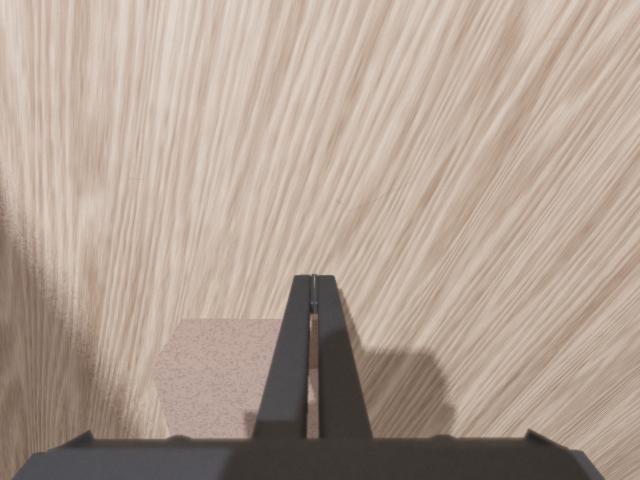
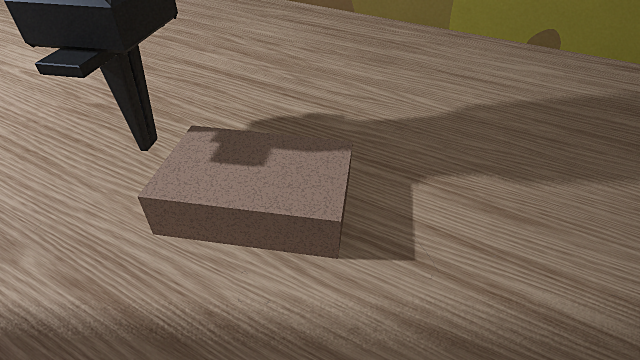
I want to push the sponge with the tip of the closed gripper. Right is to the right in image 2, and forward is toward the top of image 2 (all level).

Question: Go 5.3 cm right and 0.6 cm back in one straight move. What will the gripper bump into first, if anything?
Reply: The sponge
